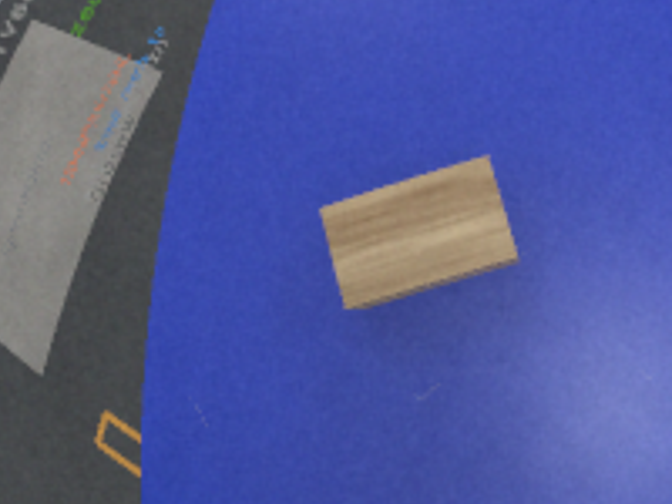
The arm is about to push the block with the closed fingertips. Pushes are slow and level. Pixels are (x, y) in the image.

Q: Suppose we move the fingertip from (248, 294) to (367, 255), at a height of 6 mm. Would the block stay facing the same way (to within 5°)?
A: Yes

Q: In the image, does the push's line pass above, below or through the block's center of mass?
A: Through it

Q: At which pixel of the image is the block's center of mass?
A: (421, 236)

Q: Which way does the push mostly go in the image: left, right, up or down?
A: right
